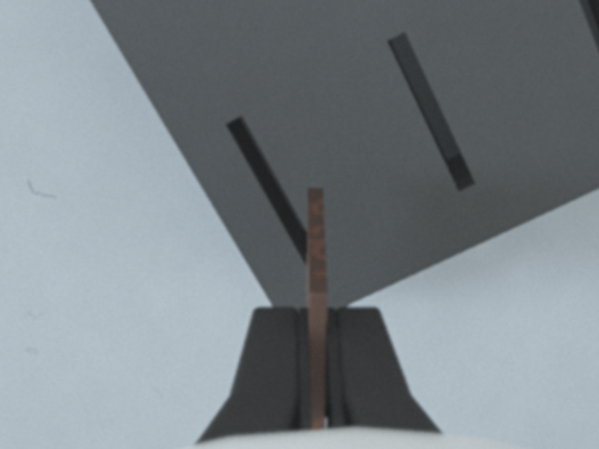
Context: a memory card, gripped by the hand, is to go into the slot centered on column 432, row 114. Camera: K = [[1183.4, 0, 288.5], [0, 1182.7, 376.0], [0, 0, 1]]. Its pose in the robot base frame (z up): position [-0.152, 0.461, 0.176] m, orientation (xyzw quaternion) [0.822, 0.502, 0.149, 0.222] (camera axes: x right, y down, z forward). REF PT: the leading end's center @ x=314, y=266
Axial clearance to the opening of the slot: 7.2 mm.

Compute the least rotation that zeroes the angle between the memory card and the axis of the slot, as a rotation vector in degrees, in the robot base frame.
[-2, 1, 0]
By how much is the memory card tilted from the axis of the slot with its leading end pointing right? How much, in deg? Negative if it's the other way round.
2
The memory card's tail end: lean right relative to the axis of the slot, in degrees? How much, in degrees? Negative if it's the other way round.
-2
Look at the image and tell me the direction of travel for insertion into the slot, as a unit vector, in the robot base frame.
[0.00, 0.00, -1.00]
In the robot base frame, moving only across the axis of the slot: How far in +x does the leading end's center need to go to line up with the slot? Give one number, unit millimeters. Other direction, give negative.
-10.1
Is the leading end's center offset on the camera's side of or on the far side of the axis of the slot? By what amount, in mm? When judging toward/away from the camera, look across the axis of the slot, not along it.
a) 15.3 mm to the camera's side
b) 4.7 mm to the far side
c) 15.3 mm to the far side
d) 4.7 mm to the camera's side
c
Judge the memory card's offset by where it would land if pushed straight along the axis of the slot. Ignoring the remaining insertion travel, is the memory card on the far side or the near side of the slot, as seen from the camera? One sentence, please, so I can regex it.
It is on the far side.
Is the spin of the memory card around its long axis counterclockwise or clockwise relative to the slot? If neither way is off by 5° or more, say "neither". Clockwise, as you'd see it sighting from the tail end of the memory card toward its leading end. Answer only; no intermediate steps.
Clockwise
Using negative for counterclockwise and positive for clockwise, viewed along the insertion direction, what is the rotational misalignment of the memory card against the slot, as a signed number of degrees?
+27°
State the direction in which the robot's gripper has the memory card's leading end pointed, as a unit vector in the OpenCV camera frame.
[0.01, -0.52, 0.86]
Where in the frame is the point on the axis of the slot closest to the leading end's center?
x=439, y=132
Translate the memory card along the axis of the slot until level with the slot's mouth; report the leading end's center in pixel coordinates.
x=312, y=244
